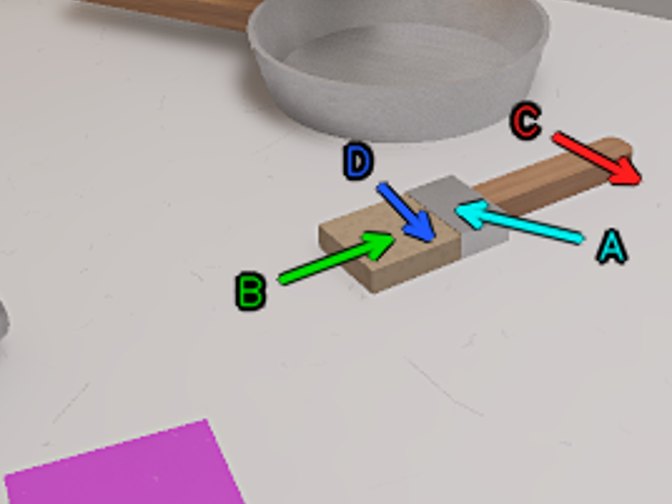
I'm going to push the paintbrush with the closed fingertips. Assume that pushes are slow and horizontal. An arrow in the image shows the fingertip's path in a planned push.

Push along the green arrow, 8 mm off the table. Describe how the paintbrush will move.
It slides along with almost no turn.
